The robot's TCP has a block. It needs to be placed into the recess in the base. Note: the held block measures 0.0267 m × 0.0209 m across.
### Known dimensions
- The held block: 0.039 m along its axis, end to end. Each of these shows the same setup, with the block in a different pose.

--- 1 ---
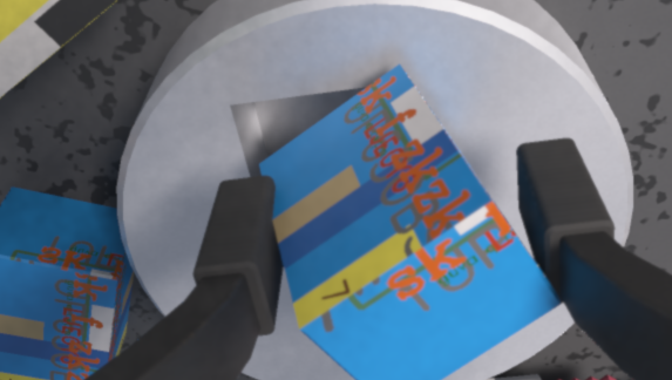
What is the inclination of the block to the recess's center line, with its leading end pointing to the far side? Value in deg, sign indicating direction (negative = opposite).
3
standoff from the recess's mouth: 5.1 mm

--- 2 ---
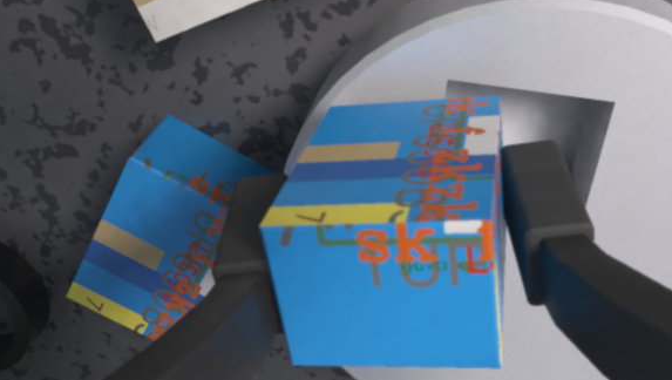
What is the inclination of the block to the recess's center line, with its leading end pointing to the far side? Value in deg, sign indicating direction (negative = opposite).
1
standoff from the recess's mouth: 8.0 mm

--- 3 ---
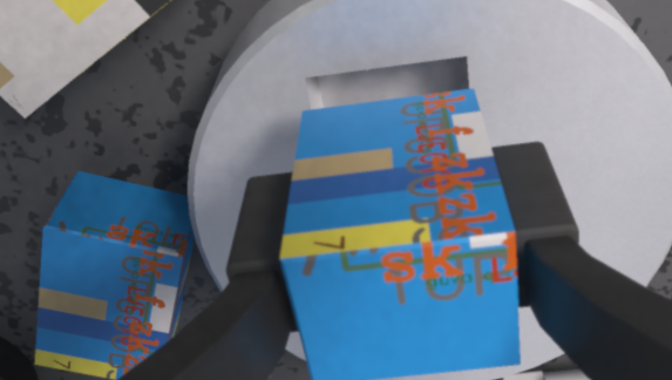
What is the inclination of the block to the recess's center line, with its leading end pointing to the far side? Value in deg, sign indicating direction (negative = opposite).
0
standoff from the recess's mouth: 11.4 mm
